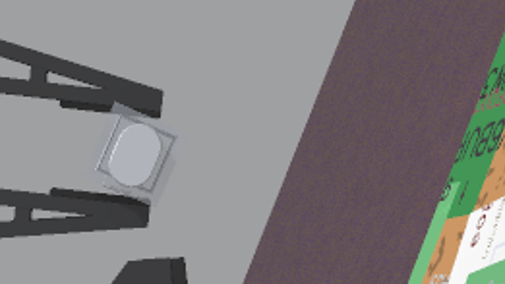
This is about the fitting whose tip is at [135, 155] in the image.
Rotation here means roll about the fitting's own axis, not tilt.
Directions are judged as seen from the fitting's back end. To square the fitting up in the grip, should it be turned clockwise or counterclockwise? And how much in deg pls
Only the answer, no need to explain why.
clockwise, 16.9°
